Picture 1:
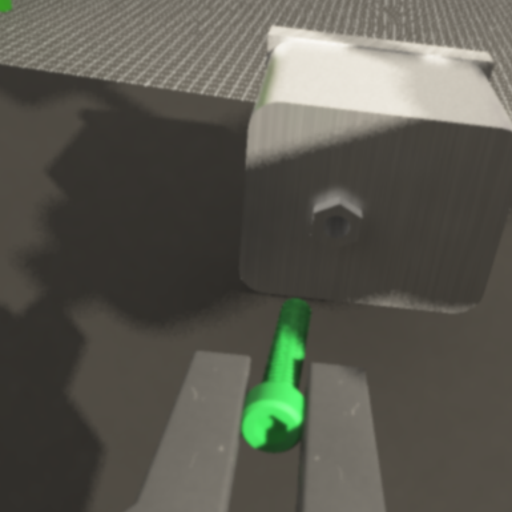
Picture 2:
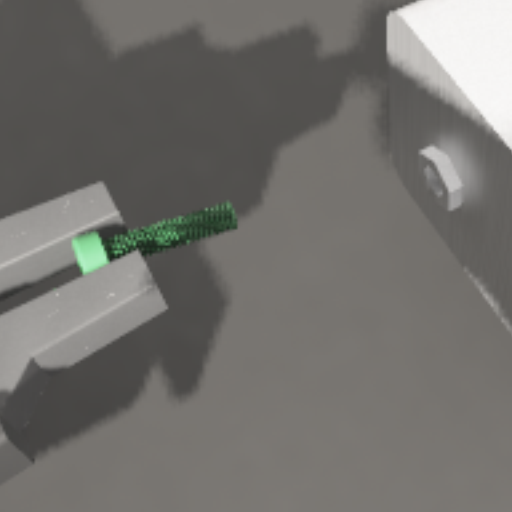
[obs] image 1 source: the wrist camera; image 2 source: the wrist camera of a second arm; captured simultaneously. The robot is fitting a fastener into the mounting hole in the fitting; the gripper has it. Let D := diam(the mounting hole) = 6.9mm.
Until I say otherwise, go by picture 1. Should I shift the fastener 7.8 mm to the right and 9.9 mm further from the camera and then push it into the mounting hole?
Not yet. Tilt the fastener's rear end 3° to the right and 10° further from the camera, pivoting on its tip. Then make that move, and guide it straight in.
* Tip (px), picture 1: [296, 311]
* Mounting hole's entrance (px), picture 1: [336, 227]
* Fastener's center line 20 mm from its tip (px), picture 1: [280, 382]
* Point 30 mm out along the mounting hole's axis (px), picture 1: [335, 308]
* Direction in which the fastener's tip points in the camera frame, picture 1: [0.07, -0.29, 0.95]
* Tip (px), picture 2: [232, 215]
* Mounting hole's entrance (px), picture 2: [433, 181]
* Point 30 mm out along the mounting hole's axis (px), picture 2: [310, 243]
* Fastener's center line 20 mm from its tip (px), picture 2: [132, 245]
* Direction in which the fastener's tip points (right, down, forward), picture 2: [0.88, -0.30, 0.38]
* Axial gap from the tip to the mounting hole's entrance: 42.0 mm
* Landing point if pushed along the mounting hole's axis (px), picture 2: [413, 128]
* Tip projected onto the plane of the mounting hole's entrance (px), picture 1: [307, 193]
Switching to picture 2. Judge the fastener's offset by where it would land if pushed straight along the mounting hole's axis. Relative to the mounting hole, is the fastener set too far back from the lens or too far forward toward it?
Too far forward toward the lens, 3.4 mm.
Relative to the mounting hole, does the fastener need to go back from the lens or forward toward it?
Back from the lens, 3.4 mm.
